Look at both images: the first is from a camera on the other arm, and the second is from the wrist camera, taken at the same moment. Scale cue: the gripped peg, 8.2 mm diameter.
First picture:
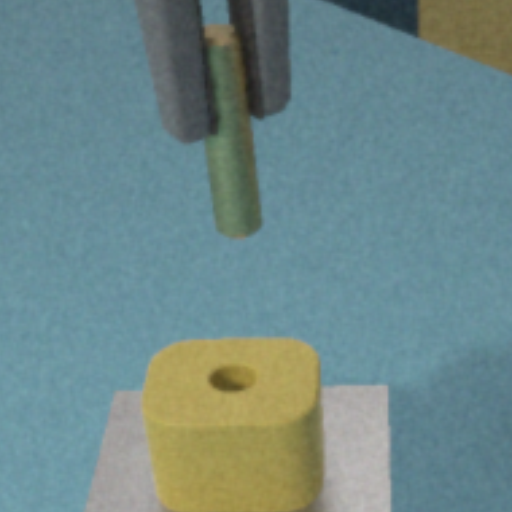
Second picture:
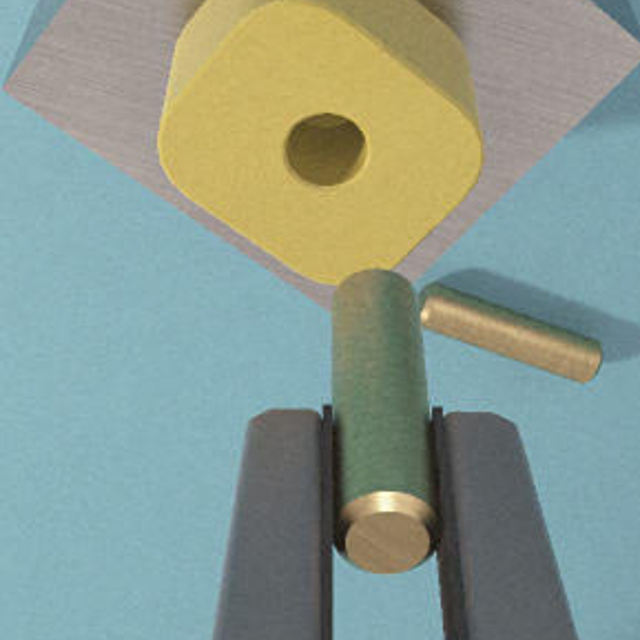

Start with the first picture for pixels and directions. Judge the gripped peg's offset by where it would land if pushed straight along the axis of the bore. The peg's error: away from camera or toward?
Away from the camera.
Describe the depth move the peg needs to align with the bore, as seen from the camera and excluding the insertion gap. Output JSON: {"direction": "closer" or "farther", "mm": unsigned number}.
{"direction": "closer", "mm": 2}
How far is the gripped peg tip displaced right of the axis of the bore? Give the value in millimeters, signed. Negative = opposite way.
4
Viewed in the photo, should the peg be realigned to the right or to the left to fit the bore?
Left
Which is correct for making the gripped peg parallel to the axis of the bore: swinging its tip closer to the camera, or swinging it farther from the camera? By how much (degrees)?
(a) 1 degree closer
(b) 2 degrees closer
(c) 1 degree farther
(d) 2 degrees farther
d
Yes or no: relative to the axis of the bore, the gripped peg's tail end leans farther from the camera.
Yes
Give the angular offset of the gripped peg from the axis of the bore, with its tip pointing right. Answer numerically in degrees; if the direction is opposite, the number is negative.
1
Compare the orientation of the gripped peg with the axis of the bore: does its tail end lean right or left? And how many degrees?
Left, 1 degree
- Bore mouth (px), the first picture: [233, 376]
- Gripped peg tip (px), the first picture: [239, 230]
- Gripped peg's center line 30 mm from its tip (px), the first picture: [217, 55]
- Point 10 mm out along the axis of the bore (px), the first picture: [228, 331]
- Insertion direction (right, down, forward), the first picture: [0.03, 0.75, 0.67]
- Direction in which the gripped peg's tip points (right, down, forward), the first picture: [0.05, 0.76, 0.64]
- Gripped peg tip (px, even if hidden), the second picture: [374, 300]
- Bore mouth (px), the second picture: [326, 152]
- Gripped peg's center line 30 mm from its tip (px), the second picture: [385, 509]
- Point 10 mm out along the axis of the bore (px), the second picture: [326, 197]
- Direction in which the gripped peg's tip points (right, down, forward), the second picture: [0.03, -0.57, 0.82]
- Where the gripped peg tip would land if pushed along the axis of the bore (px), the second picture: [367, 154]
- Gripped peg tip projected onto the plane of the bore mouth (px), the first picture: [253, 368]
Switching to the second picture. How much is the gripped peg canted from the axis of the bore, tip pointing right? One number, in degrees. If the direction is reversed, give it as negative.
0
